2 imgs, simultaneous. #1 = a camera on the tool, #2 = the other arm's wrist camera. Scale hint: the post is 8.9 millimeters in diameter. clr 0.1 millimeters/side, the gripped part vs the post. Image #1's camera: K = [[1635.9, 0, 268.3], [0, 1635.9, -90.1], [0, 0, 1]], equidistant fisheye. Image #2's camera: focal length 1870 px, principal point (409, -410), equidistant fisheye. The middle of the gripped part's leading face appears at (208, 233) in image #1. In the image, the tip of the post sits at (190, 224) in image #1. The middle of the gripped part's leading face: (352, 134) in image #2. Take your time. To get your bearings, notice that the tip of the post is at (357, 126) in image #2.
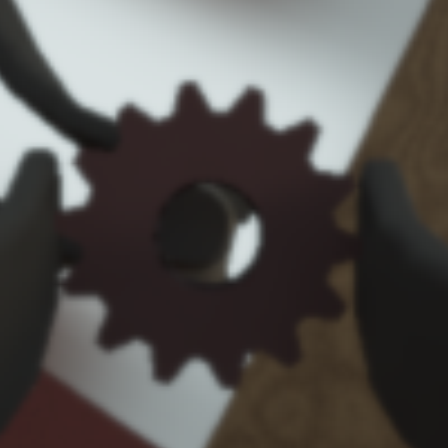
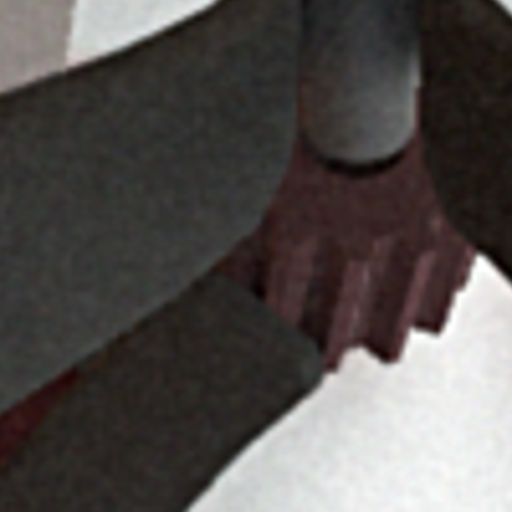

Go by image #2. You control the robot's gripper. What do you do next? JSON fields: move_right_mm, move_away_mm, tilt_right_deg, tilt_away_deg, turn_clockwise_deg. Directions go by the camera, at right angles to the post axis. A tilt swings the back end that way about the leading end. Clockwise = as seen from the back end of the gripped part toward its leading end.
{"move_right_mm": 0.4, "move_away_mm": -2.1, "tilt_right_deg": 7, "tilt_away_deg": -3, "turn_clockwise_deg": 0}
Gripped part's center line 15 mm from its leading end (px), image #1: (208, 235)
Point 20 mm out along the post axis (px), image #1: (191, 191)
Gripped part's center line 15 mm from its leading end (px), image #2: (328, 239)
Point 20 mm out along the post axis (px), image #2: (354, 278)
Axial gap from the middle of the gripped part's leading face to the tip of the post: 3.3 mm
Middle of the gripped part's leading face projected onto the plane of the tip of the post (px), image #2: (353, 107)
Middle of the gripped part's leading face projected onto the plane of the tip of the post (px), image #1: (208, 238)

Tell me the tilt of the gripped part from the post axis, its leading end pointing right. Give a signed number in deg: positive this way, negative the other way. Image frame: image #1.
1

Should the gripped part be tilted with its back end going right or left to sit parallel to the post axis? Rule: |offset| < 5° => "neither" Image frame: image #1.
neither
